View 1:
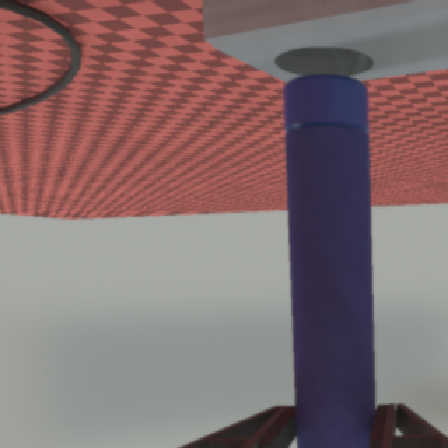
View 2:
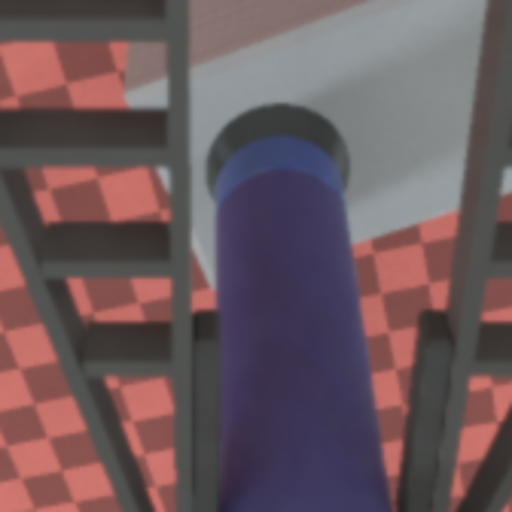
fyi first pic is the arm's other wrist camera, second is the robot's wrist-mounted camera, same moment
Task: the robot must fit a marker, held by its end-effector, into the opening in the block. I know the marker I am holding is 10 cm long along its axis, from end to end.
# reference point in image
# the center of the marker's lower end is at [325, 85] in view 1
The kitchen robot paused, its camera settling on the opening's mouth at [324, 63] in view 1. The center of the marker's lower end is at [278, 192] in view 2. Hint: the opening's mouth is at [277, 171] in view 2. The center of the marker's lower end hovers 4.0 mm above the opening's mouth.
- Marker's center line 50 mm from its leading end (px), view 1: [333, 330]
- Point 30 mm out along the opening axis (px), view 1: [329, 215]
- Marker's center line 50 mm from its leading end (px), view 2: [296, 416]
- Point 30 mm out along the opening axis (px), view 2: [287, 289]
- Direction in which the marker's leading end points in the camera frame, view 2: [0.00, -0.67, 0.74]
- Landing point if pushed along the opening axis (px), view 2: [277, 178]
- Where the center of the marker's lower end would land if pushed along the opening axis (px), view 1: [325, 64]

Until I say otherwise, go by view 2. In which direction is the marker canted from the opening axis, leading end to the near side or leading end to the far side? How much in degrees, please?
0°
